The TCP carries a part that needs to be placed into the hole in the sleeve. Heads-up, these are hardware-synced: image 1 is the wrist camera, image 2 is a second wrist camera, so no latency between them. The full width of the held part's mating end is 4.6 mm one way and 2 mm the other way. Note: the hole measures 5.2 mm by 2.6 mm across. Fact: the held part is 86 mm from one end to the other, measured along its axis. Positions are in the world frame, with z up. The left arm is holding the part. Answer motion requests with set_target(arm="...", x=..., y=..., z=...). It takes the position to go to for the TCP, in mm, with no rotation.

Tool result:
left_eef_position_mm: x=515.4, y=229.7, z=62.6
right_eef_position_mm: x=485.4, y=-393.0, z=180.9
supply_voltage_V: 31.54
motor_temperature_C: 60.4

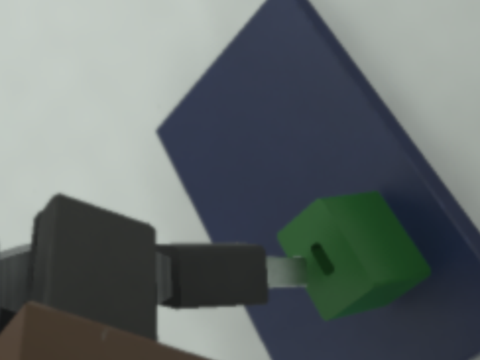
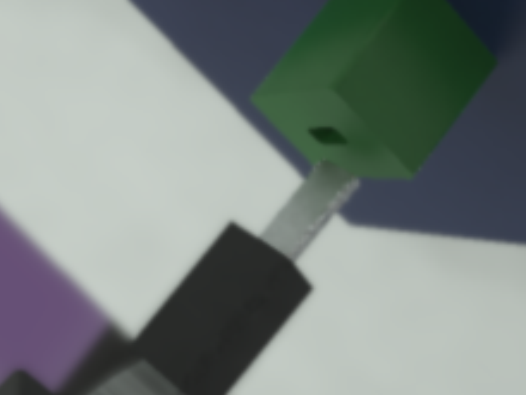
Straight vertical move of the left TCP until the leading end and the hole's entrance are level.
set_target(arm="left", x=515.4, y=229.7, z=61.1)
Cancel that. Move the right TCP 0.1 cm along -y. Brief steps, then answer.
Now at x=485.4, y=-393.0, z=180.9
Move by x=0.0, y=-1.0, z=0.0
x: 485.4 + 0.0 = 485.4
y: -393.0 - 1.0 = -394.0
z: 180.9 + 0.0 = 180.9
Answer: set_target(arm="right", x=485.4, y=-394.0, z=180.9)
